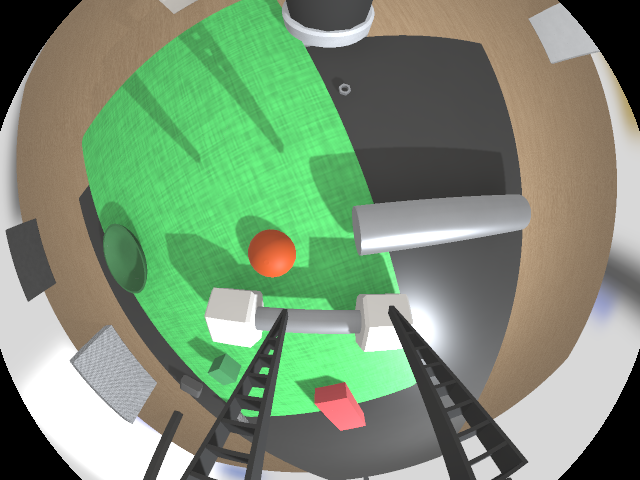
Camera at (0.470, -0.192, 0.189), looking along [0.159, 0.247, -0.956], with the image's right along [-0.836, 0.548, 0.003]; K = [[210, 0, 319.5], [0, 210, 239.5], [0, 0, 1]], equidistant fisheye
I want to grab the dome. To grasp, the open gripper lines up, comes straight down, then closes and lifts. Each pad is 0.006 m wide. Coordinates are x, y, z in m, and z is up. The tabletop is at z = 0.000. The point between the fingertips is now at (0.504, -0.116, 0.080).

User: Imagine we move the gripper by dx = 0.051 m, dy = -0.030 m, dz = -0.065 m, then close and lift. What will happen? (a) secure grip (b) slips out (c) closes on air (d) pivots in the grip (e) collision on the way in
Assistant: b
